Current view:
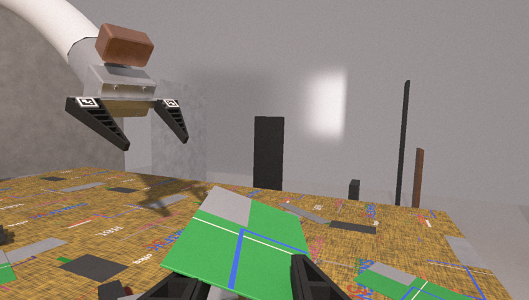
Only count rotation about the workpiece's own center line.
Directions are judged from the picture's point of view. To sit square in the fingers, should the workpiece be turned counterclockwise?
Yes

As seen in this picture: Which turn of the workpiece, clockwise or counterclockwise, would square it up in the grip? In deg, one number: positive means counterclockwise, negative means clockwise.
20

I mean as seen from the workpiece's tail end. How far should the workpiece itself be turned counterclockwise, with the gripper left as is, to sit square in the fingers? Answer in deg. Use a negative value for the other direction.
20

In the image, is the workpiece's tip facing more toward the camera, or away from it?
Away

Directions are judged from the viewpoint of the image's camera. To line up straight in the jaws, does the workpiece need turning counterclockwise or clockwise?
Counterclockwise
